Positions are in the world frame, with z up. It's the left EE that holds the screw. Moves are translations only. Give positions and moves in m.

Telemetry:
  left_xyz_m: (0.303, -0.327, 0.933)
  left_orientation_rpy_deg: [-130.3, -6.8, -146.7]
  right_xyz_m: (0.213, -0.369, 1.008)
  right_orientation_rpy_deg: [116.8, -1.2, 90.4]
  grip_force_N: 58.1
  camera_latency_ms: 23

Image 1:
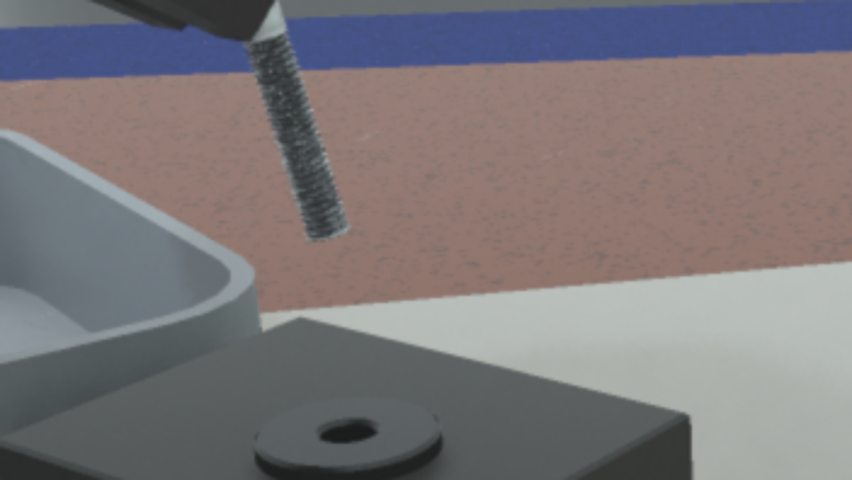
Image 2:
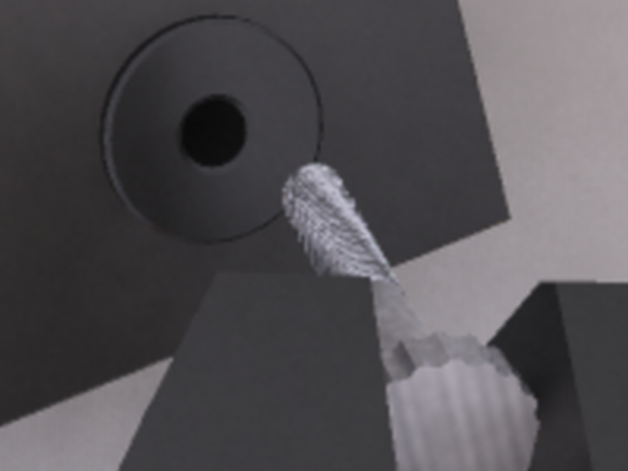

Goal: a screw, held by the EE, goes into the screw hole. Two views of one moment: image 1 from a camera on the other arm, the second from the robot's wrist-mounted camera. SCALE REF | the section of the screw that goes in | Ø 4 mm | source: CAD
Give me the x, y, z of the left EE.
(0.303, -0.327, 0.933)

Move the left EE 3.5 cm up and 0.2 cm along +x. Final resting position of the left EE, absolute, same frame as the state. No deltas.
(0.305, -0.327, 0.968)

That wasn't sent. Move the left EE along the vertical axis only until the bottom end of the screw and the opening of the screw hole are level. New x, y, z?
(0.303, -0.327, 0.914)
